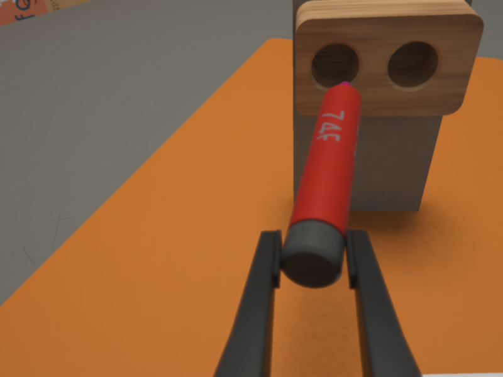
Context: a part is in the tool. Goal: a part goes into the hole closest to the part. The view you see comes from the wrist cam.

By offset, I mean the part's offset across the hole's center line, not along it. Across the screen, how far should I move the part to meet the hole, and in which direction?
3.8 mm to the left
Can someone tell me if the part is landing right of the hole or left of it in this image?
It's landing right of it.
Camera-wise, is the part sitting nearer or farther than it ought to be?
farther
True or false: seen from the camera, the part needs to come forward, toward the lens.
True
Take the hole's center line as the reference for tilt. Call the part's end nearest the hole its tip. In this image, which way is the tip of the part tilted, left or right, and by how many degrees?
Right, 8.7 degrees
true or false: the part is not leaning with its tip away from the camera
false
